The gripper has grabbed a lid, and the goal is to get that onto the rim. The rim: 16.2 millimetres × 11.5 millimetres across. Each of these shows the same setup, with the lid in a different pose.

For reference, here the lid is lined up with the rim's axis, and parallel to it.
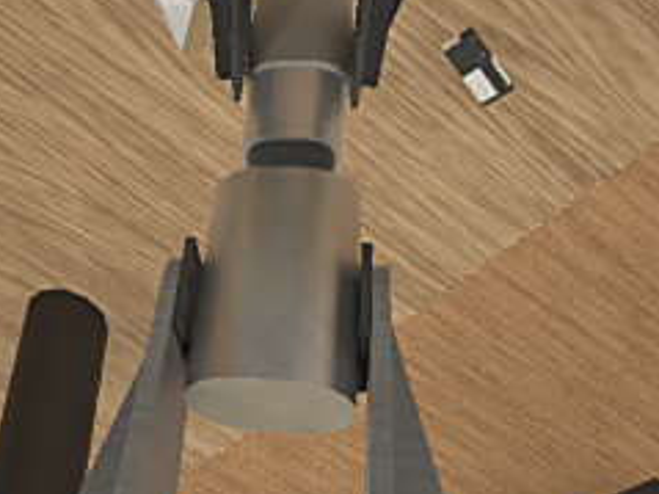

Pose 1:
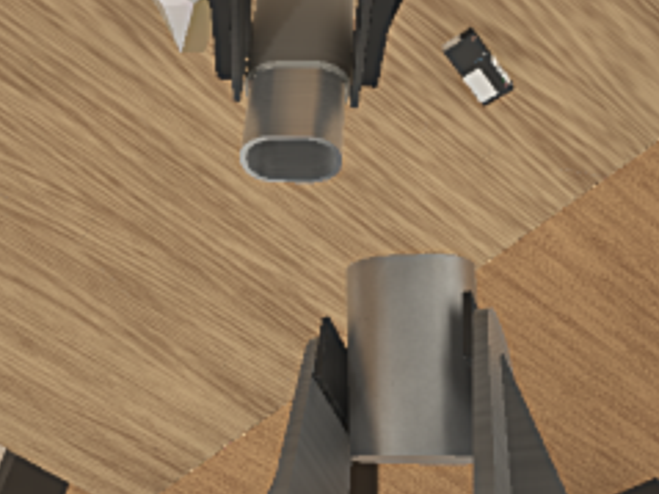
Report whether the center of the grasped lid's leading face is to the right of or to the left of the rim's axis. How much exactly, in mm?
right, 20.3 mm
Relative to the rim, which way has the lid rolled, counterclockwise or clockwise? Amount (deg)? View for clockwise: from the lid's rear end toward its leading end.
counterclockwise, 4.7 degrees
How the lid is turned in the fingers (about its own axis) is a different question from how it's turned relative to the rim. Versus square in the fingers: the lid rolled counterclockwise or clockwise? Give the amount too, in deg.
clockwise, 16.4 degrees
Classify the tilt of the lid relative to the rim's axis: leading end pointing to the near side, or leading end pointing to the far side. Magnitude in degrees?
near side, 14.4 degrees
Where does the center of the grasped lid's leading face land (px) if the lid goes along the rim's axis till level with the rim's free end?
(408, 257)
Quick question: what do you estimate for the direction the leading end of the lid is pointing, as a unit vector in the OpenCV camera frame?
[0.04, -0.95, 0.32]

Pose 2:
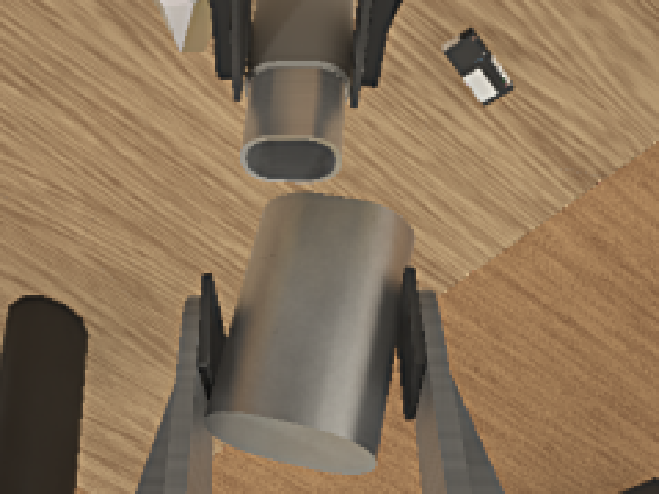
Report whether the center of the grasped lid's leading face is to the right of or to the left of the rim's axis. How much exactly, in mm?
right, 7.8 mm
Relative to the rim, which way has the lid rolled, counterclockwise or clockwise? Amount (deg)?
0.0 degrees
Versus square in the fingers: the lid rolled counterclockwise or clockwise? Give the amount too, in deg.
counterclockwise, 0.5 degrees
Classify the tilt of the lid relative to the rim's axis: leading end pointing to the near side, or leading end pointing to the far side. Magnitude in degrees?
near side, 3.0 degrees
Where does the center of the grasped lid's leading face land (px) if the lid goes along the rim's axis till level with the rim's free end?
(340, 160)
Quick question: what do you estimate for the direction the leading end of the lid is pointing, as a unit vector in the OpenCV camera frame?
[0.27, -0.84, 0.47]

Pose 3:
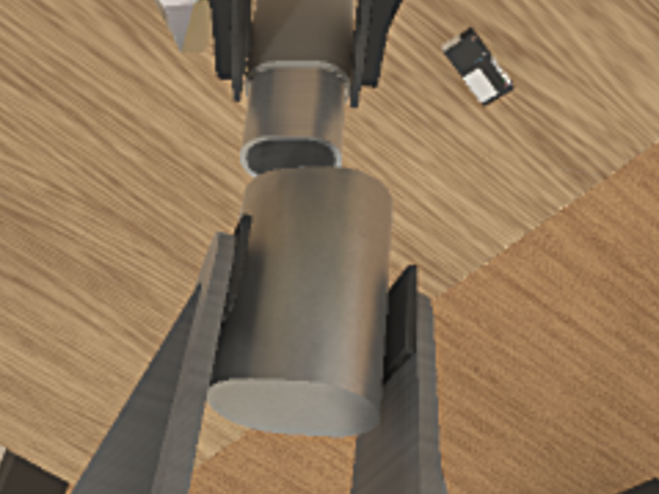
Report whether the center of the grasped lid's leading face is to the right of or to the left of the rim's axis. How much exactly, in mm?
right, 4.6 mm
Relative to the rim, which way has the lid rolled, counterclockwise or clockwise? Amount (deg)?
counterclockwise, 9.5 degrees
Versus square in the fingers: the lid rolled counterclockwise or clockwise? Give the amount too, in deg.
counterclockwise, 29.9 degrees
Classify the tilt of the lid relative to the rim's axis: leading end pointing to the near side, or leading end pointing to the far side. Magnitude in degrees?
near side, 0.1 degrees
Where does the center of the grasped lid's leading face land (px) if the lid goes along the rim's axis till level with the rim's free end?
(320, 159)
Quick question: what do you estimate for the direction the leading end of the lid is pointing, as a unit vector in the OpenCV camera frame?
[0.18, -0.83, 0.53]

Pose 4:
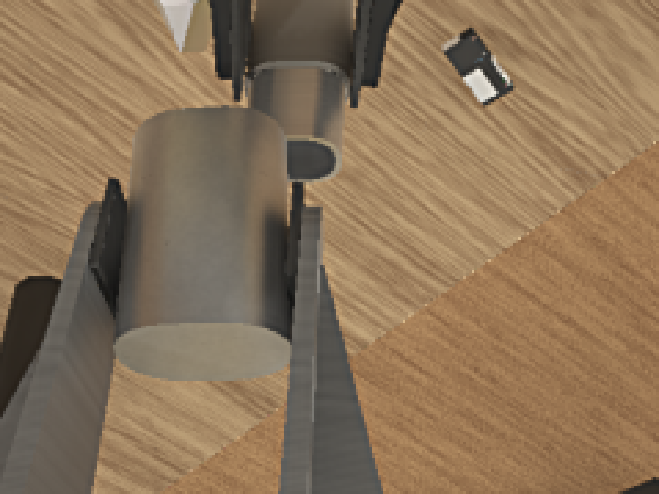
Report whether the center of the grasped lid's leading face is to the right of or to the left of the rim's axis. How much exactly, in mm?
left, 12.6 mm
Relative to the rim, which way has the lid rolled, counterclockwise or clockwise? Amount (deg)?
0.0 degrees
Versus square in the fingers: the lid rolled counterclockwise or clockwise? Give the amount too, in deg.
clockwise, 0.1 degrees
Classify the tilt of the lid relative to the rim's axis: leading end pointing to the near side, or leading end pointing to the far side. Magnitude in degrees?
near side, 1.4 degrees
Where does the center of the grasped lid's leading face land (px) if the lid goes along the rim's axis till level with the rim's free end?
(214, 118)
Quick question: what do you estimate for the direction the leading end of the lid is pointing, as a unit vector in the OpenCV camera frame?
[0.03, -0.85, 0.52]

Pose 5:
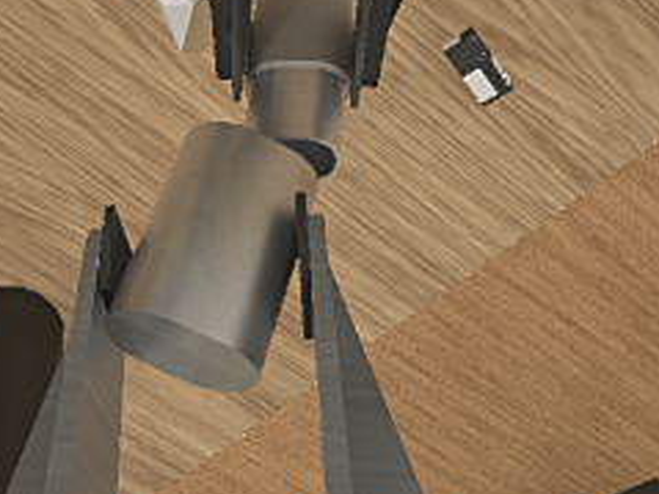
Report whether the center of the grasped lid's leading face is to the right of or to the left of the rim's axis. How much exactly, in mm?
left, 6.3 mm
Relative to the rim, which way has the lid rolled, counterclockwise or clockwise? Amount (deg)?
clockwise, 28.7 degrees
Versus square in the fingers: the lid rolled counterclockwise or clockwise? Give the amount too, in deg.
clockwise, 28.7 degrees
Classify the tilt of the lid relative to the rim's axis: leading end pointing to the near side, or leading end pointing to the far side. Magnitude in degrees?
near side, 1.2 degrees
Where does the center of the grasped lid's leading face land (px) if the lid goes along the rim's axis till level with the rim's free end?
(251, 154)
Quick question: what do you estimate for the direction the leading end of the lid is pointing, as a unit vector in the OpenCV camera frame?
[0.31, -0.81, 0.49]

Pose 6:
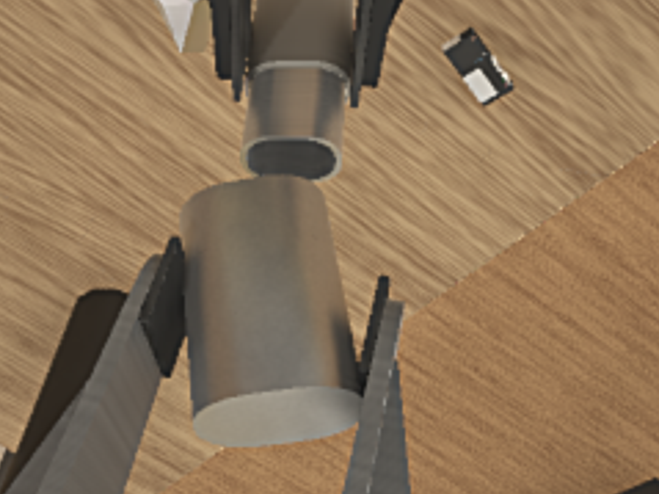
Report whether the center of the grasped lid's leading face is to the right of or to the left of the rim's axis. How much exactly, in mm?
left, 5.1 mm
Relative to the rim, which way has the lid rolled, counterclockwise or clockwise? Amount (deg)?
counterclockwise, 2.6 degrees
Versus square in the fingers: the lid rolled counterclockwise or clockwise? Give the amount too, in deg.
counterclockwise, 2.7 degrees
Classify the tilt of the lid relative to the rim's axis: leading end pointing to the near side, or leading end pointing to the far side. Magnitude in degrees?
far side, 1.8 degrees
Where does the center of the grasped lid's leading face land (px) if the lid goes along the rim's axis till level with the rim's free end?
(258, 160)
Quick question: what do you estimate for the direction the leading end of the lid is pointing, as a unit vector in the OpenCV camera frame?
[-0.07, -0.82, 0.57]

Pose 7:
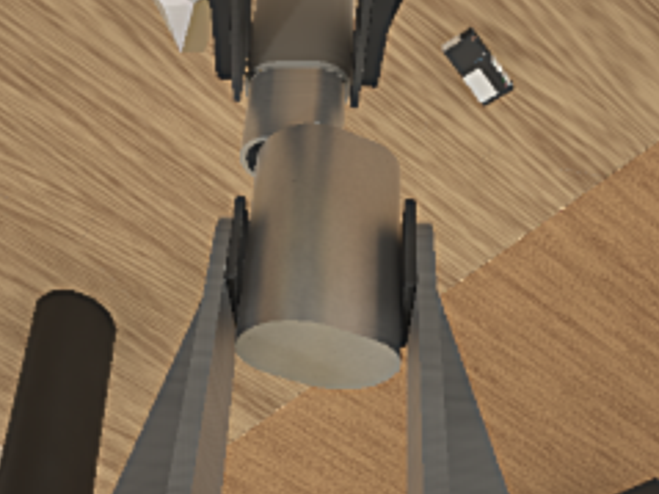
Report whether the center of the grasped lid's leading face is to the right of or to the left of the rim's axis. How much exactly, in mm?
right, 5.9 mm
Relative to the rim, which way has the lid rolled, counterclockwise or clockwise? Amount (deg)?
clockwise, 29.2 degrees
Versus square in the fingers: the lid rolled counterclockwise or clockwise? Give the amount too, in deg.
clockwise, 29.2 degrees
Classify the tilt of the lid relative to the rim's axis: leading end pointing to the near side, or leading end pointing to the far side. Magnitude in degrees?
0.0 degrees
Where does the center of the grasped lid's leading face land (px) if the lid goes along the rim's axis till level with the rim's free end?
(328, 164)
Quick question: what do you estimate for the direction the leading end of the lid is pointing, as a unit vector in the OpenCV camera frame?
[0.13, -0.83, 0.54]
